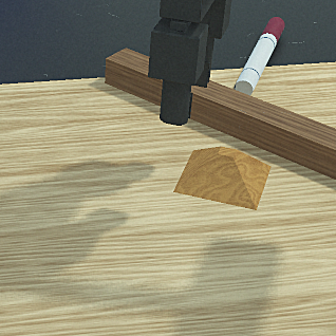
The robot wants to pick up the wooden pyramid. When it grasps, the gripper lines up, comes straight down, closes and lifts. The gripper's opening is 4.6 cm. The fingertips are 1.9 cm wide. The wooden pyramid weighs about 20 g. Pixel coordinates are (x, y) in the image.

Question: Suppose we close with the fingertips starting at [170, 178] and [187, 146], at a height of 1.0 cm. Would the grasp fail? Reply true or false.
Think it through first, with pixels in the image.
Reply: Way in: clear.
Between the pads: nothing. They close 0.3 cm short of it.
Answer: true
